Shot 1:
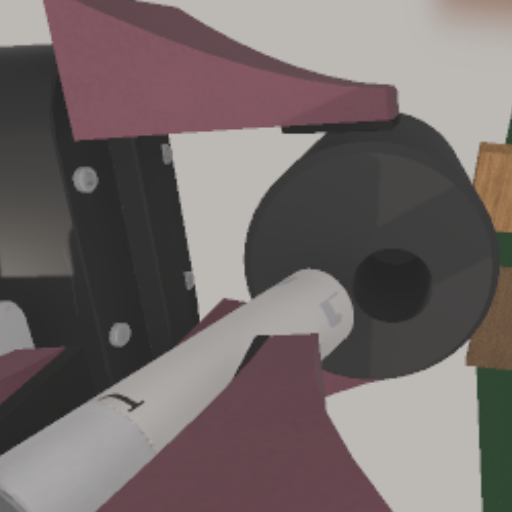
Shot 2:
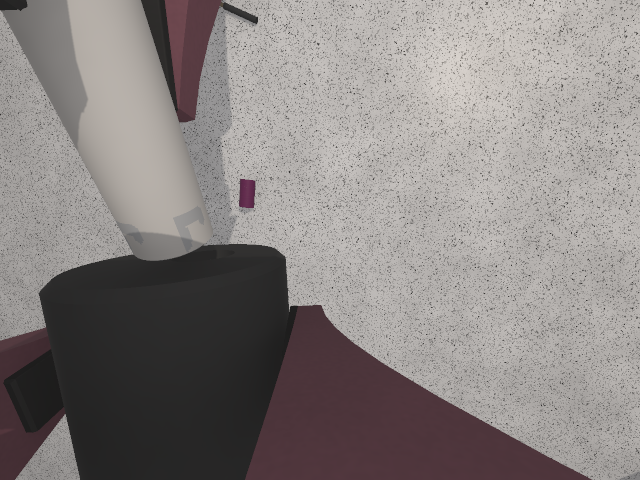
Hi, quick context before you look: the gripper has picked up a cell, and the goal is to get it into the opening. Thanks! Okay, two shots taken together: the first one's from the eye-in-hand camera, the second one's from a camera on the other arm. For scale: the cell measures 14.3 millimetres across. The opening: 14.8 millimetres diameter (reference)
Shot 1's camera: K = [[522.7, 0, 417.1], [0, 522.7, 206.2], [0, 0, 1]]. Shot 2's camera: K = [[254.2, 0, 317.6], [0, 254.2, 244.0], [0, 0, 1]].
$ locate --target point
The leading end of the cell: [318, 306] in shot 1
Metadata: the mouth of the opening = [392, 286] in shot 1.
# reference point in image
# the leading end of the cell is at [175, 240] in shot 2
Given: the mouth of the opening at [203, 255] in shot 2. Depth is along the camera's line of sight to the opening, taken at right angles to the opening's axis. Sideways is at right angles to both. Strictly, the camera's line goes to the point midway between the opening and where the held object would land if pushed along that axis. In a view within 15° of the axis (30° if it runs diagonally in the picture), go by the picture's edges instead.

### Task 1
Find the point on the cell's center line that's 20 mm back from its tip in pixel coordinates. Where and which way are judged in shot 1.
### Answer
[239, 367]
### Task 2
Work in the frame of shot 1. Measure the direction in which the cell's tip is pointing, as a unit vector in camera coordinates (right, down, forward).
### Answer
[0.39, -0.26, 0.89]
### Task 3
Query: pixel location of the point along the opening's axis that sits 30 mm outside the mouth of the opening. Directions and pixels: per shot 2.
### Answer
[189, 127]
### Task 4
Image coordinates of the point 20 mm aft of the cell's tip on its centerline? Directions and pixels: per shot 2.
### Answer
[129, 130]
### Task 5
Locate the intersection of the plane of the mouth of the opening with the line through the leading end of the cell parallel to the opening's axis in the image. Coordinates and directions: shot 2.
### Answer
[179, 267]
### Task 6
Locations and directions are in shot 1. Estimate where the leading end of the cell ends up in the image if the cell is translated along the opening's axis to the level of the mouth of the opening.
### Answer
[323, 293]
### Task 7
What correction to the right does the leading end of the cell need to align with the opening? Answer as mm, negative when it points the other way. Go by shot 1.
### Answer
12.2
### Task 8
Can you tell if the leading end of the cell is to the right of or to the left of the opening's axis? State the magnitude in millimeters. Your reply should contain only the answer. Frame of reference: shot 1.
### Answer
12.2 mm left
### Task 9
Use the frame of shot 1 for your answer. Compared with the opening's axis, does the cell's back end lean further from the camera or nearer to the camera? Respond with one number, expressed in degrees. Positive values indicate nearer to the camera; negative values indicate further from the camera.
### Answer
-6
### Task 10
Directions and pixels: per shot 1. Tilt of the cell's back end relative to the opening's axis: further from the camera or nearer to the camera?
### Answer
Further
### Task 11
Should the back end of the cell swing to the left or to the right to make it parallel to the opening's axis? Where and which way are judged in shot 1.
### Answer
Right
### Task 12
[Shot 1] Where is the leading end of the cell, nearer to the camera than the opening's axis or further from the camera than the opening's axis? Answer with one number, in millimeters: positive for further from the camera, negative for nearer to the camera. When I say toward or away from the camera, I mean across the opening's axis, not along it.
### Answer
3.8
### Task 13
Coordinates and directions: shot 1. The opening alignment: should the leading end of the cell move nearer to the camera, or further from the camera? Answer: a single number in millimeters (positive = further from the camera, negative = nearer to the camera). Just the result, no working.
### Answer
-3.8
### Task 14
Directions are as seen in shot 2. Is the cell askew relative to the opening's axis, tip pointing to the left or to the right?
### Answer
Right
